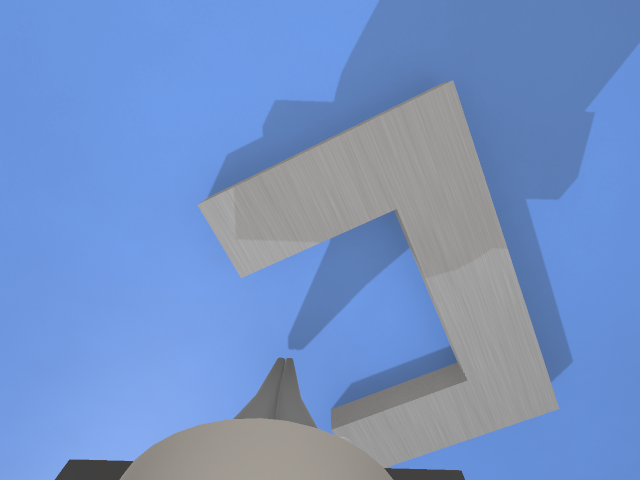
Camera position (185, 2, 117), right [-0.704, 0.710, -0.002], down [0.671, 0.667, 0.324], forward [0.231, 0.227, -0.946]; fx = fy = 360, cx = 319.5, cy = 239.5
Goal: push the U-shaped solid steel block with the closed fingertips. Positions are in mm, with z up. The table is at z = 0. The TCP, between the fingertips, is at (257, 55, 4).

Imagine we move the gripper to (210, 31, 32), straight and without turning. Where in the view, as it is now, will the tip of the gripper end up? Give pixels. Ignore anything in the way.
(332, 272)

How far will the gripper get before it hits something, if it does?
All the way

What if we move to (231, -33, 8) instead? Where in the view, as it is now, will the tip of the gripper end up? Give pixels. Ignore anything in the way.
(126, 144)
